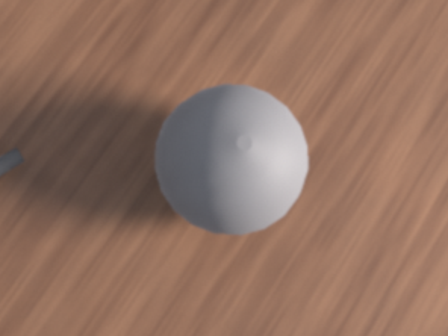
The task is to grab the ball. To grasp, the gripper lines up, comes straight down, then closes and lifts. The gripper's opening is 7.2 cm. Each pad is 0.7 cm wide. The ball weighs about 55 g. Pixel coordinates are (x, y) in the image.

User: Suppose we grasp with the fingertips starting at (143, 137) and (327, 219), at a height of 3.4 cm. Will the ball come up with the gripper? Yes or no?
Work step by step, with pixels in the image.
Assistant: Way in: clear.
The fingers overlap it by 2.2 cm from their tips.
Width at the pads: 5.3 cm
Once gripped, the pads press on it about 15° from head-on.
Weight: about 55 g
Center of mass: (229, 159), 0.7 cm horizontally from the middle of where it's gripped
The pads can hold that.
Answer: Yes
